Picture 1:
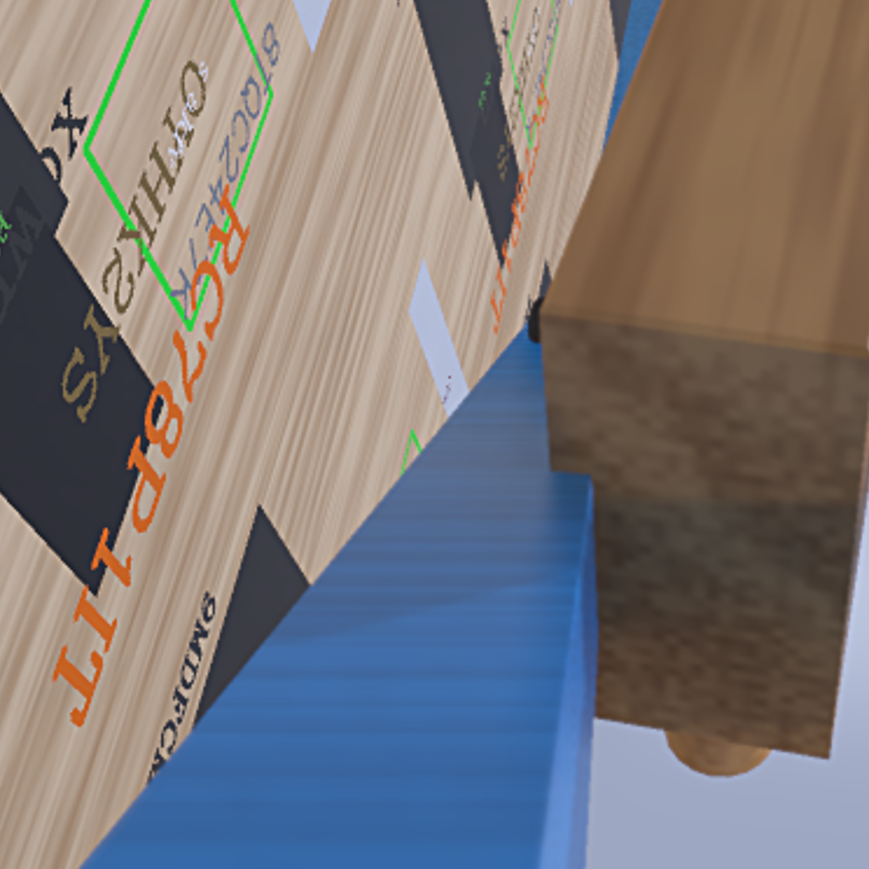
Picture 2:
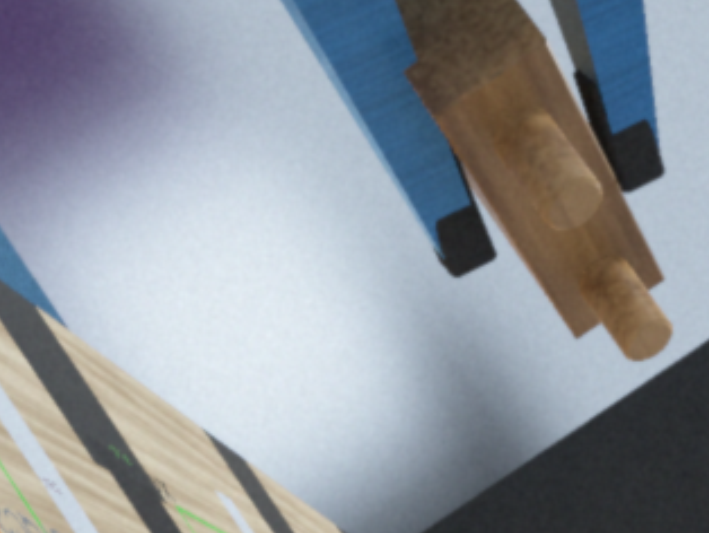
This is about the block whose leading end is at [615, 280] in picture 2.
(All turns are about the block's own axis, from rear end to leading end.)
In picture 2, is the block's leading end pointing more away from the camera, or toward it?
Toward
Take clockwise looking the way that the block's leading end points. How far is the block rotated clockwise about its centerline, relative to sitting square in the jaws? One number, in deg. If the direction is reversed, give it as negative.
12
